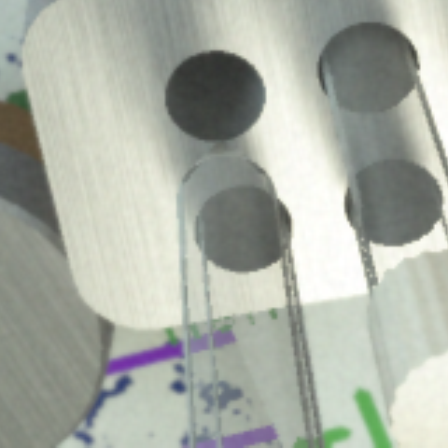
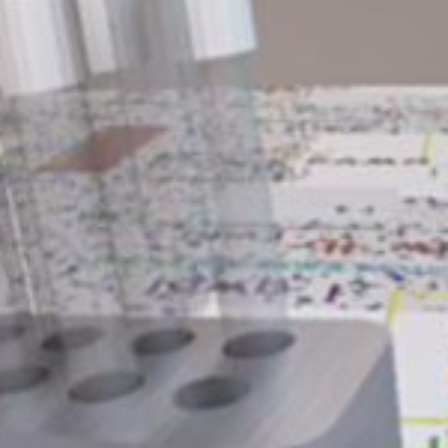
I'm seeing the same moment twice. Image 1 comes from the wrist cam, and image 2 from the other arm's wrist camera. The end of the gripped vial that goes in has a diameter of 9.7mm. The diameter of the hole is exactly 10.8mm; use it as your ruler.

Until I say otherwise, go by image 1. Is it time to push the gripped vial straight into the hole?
Yes. It's lined up and straight, so push it straight in.
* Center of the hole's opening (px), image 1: (215, 96)
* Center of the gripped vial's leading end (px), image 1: (221, 152)
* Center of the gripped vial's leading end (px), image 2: (196, 311)
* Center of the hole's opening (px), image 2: (211, 392)
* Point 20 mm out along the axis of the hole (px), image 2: (186, 250)
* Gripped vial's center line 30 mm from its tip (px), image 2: (158, 82)
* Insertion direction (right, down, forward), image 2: [0.17, 0.96, 0.22]
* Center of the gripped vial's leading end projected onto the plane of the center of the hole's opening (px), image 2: (210, 392)
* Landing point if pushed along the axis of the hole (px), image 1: (215, 95)
